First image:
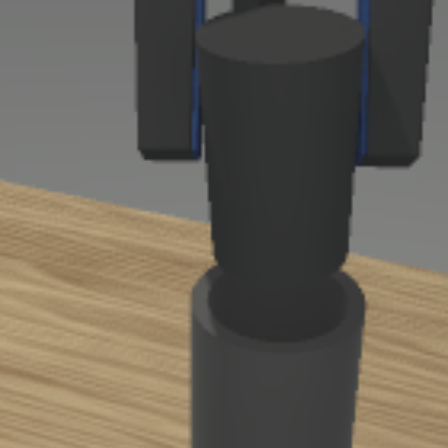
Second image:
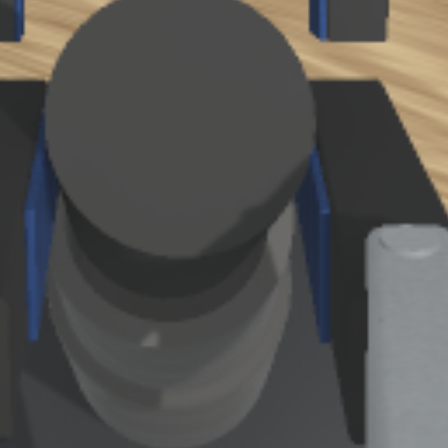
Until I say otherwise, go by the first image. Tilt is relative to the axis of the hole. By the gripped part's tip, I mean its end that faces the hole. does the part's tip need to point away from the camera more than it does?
yes

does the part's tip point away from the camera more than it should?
no

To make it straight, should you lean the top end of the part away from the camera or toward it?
toward

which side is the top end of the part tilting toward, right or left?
left

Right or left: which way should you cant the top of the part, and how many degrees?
Right, 3 degrees

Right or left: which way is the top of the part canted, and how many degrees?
Left, 3 degrees
